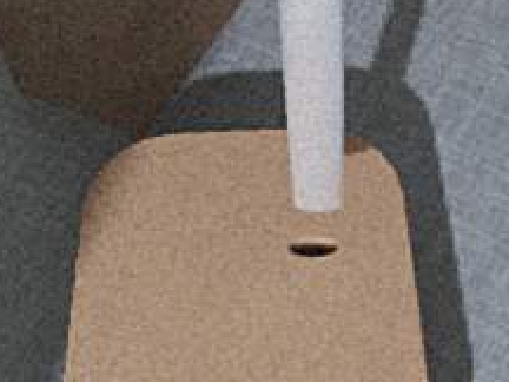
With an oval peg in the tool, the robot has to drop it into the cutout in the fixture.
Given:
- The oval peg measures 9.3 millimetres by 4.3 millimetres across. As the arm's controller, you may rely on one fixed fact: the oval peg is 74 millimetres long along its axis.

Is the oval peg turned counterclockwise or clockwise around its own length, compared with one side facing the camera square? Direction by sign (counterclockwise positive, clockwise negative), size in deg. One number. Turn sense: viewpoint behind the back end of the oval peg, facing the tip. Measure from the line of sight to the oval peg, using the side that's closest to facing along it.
-1
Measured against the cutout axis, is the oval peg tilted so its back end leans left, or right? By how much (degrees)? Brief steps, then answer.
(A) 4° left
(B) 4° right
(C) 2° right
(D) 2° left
Tip at (318, 202)
30 mm back along its center line: (314, 91)
If it were straight, that would be at (320, 94)
The difference has a component of 6.5 px left
At about 6.28 px/mm, that's 6.5 / 6.28 = 1.0 mm
Its back end leans asin(1.0 / 30) = 2° that way, so its tip points right
So: D
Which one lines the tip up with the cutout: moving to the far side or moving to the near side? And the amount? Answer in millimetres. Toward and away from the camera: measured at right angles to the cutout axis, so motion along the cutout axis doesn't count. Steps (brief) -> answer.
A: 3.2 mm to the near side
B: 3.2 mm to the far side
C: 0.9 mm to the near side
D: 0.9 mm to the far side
Tip at (318, 202), cutout at (313, 246)
Gap along the axis ≈ 11.0 mm
Pushed straight in, it lands at (317, 233)
Its miss has a component of 13.8 px to the far side
Scale that way ≈ 4.25 px/mm
Offset = 13.8 / 4.25 = 3.2 mm
So: A
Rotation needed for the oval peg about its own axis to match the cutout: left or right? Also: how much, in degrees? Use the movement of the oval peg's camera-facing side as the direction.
right, 3°
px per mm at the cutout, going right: 5.0
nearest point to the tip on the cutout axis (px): (313, 216)
